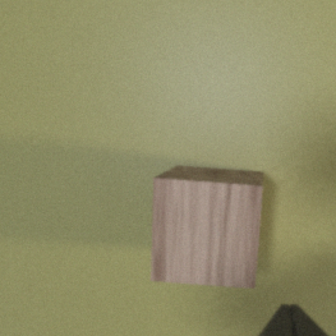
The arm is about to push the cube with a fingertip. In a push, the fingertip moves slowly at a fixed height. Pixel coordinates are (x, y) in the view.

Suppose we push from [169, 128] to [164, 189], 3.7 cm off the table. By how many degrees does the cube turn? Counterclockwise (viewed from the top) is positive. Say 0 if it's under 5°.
19
